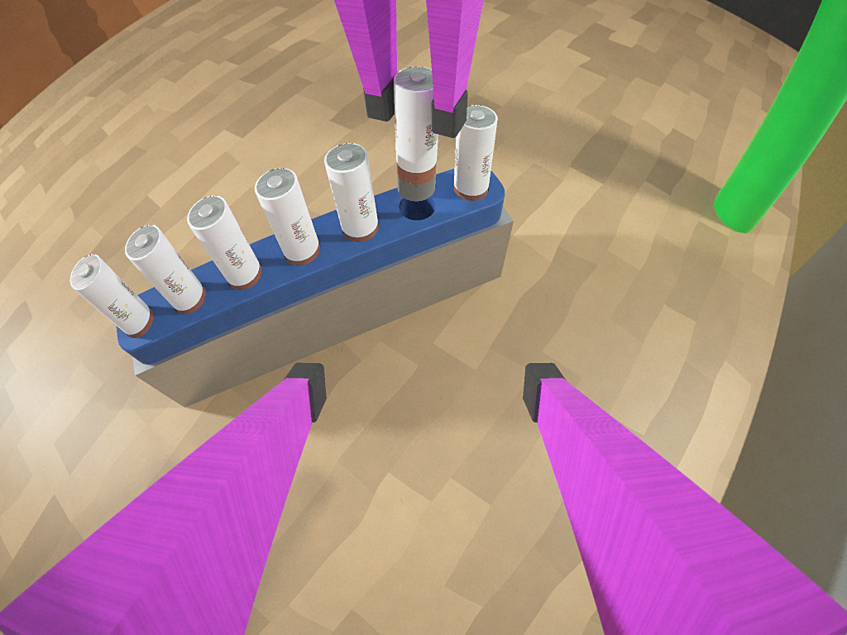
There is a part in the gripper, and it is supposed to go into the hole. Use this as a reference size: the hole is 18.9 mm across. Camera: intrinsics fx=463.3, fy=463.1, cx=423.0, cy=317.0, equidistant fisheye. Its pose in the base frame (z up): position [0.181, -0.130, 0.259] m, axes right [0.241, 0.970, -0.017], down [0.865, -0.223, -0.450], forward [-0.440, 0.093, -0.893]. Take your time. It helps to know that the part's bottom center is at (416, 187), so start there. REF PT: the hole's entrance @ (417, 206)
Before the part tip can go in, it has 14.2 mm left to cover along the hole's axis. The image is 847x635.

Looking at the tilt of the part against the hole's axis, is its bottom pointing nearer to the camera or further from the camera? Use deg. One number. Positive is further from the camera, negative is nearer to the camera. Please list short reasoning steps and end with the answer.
Bottom at (416, 187)
50 mm back along its center line: (417, 107)
If it were straight, that would be at (412, 106)
The difference has a component of 1.5 px nearer to the camera
At about 1.44 px/mm, that's 1.5 / 1.44 = 1.0 mm
Its tail end leans asin(1.0 / 50) = 1° that way, so its bottom points further from the camera
Answer: 1

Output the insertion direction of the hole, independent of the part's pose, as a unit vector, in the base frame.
[0.00, 0.00, -1.00]

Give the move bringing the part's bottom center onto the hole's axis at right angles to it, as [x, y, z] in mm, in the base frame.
[-0.1, 0.1, 0.0]

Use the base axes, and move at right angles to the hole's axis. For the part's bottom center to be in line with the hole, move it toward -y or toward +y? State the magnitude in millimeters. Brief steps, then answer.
Move to the right ≈ 0.1 mm, along [0.20, 0.98, 0.00]
Move further from the camera ≈ 0.1 mm, along [-0.98, 0.20, 0.00]
y: 0.1 × 0.98 + 0.1 × 0.2 = 0.1 mm
Answer: 0.1 mm +y

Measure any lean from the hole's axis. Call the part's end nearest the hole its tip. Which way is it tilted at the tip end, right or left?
left

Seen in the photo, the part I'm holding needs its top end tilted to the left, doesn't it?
Yes

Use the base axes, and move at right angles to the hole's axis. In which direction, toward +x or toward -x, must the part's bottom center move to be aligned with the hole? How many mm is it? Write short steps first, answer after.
Move to the right ≈ 0.1 mm, along [0.20, 0.98, 0.00]
Move further from the camera ≈ 0.1 mm, along [-0.98, 0.20, 0.00]
x: 0.1 × 0.2 + 0.1 × -0.98 = -0.1 mm
Answer: 0.1 mm -x

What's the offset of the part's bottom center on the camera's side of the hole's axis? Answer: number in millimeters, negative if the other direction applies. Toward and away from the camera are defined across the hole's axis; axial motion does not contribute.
0.1
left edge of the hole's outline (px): (398, 207)
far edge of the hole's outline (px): (416, 192)
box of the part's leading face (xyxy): [397, 174, 434, 201]
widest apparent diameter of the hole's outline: 37 px
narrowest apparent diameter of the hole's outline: 28 px
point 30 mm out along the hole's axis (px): (415, 164)
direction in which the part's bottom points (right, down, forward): [-0.02, 0.43, 0.90]
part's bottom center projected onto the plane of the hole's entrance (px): (417, 206)
